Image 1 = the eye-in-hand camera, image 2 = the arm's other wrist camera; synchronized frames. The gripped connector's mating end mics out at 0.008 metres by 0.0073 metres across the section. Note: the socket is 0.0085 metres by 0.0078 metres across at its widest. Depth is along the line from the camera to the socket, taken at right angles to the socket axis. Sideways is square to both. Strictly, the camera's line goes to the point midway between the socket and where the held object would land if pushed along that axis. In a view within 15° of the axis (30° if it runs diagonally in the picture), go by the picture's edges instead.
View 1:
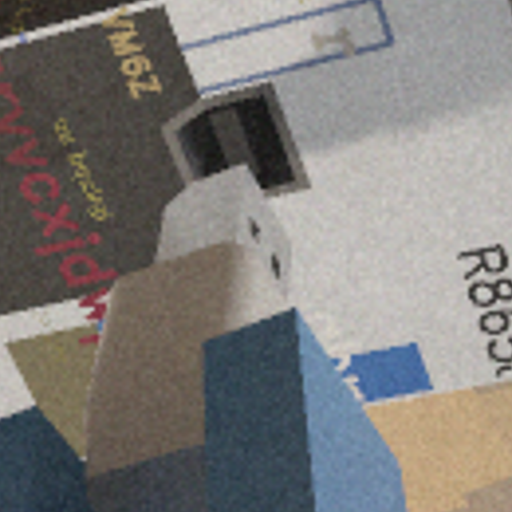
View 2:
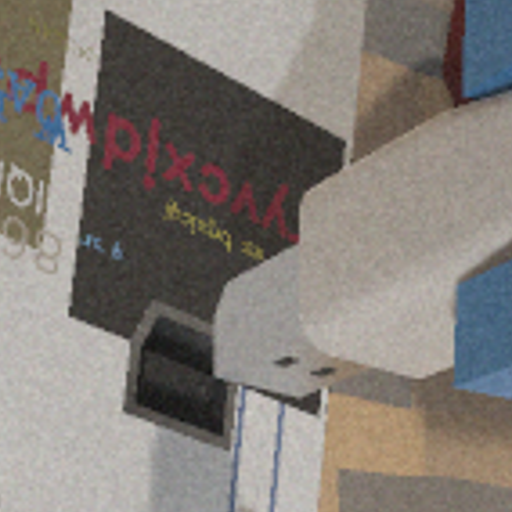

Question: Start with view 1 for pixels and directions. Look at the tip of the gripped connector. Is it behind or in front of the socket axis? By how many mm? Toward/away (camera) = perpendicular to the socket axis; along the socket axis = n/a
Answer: 0.0 mm
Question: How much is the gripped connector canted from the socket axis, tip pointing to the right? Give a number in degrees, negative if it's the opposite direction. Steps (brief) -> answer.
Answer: Tip at (225, 217)
20 mm back along its center line: (201, 398)
If it were straight, that would be at (201, 398)
The difference has a component of 0.0 px to the right
At about 15.34 px/mm, that's 0.0 / 15.34 = 0.0 mm
Its back end leans asin(0.0 / 20) = 0° that way
Final answer: 0
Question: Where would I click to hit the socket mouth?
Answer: (233, 149)
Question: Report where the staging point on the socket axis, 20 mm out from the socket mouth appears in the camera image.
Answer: (212, 309)
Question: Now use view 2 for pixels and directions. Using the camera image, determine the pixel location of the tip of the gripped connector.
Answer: (255, 340)
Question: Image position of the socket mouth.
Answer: (184, 373)
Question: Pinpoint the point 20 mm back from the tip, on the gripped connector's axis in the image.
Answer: (449, 247)
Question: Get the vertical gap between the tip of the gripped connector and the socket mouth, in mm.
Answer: 9.1 mm
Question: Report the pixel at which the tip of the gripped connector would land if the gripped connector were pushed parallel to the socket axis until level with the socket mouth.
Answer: (183, 374)
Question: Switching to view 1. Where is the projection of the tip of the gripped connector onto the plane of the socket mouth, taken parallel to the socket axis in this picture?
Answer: (234, 149)
